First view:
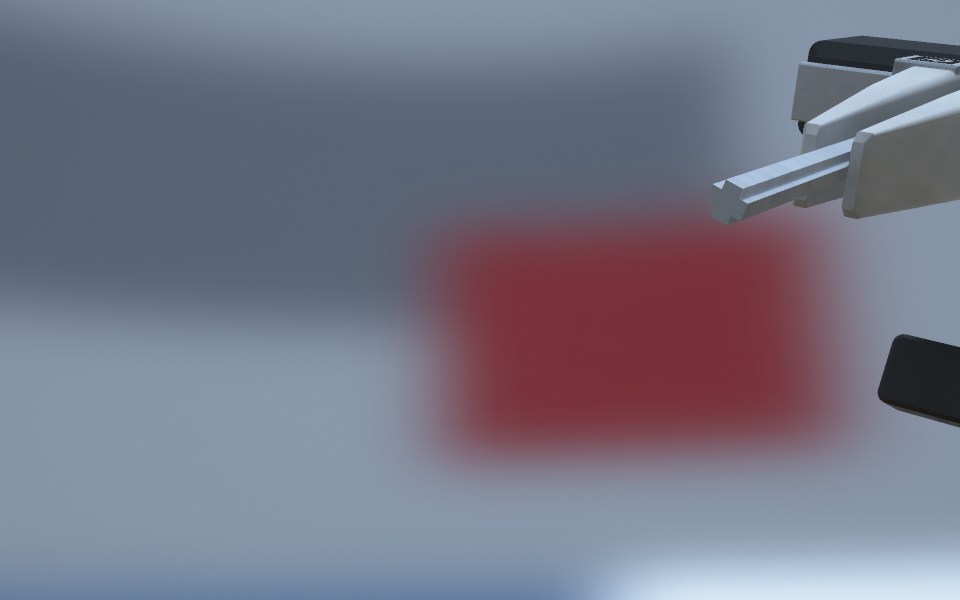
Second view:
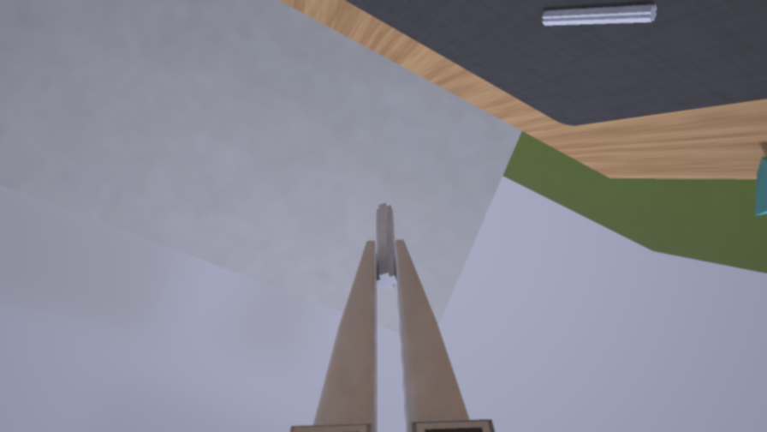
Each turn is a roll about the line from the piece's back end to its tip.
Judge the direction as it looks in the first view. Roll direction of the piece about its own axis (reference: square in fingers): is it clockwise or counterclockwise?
Clockwise

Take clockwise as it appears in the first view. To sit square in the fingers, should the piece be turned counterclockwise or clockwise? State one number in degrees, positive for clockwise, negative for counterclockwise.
-17

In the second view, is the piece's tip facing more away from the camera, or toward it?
Away

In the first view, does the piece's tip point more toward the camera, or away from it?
Toward
